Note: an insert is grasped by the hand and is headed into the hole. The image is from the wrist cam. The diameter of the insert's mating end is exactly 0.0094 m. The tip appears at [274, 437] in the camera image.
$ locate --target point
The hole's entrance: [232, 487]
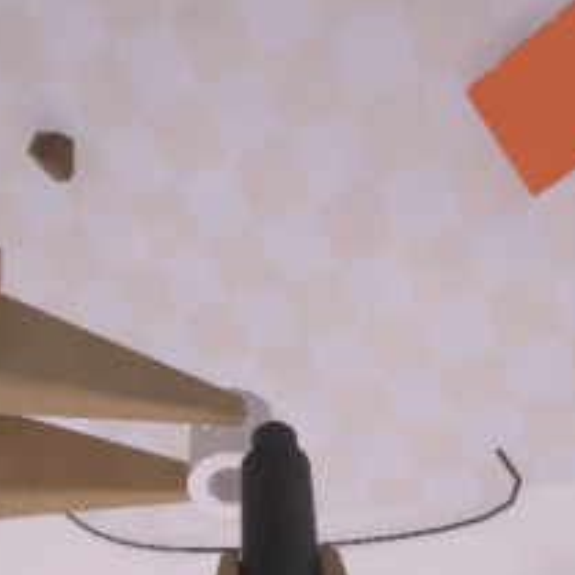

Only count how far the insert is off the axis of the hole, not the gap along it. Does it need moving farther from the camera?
Yes.
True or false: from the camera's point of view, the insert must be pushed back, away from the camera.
True
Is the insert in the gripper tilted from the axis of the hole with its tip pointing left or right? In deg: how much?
0°
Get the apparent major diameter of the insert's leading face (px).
44
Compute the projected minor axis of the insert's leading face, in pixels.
33
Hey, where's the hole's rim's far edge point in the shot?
[233, 504]
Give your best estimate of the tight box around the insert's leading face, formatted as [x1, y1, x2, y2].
[252, 420, 295, 454]
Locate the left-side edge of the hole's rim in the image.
[208, 487]
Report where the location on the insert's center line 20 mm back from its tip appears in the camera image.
[277, 508]
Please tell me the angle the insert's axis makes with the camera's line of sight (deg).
40
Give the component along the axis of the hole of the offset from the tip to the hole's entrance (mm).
2.2
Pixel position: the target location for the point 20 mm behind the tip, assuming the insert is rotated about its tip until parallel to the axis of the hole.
[277, 508]
